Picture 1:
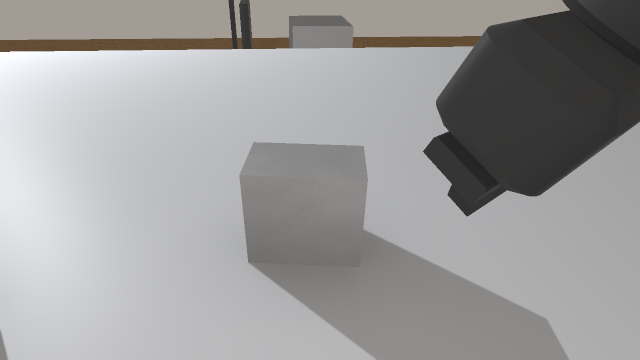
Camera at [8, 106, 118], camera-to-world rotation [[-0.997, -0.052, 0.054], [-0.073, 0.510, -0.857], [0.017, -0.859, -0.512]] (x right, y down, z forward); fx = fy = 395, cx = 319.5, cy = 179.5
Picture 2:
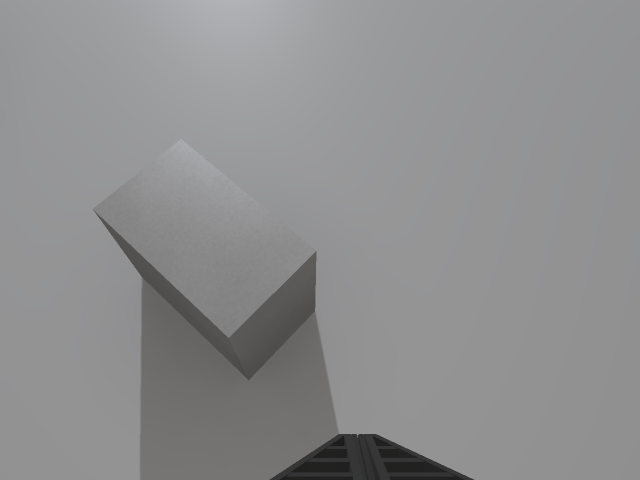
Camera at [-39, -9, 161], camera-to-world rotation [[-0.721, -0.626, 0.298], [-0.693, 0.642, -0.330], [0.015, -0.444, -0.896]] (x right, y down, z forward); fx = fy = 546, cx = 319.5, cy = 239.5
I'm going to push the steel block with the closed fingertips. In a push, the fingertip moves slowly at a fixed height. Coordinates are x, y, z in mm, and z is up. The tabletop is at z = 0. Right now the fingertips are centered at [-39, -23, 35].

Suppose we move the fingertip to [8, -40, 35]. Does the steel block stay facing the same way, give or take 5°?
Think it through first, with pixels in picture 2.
The push goes from [357, 459] to [263, 267].
In picture 2, it goes mostly up.
The center of mass is at [216, 265]. Projected to the push's height, it's at [209, 245].
The push's line passes right of the center of mass.
Pushing up, right of the center of mass, turns it counterclockwise.
Answer: No
